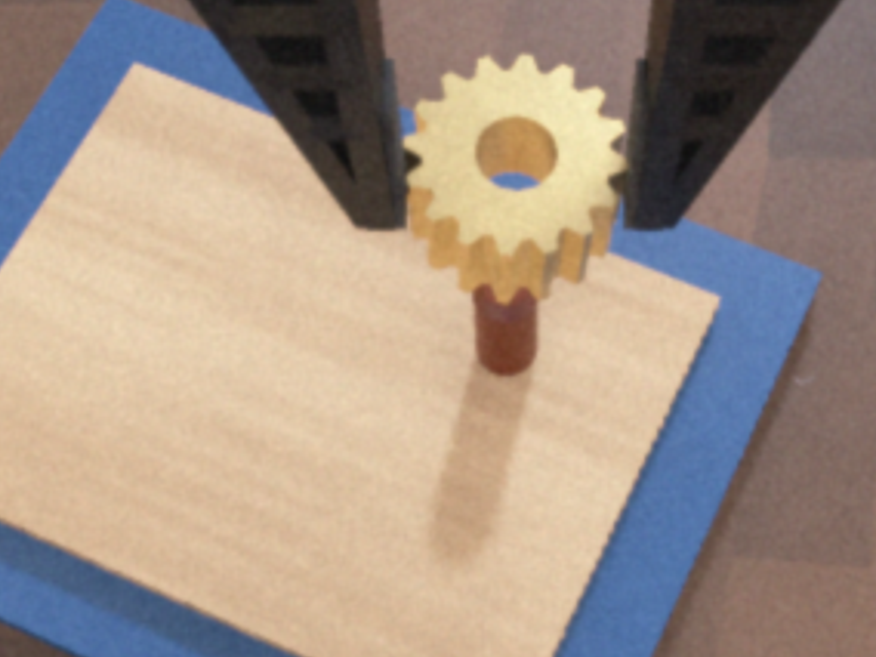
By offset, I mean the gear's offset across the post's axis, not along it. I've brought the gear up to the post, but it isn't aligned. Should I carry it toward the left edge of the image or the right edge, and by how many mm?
The left edge, 0.9 mm

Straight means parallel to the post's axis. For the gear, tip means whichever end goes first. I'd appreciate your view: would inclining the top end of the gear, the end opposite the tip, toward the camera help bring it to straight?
No

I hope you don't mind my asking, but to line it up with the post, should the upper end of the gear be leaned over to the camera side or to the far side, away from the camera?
Far side
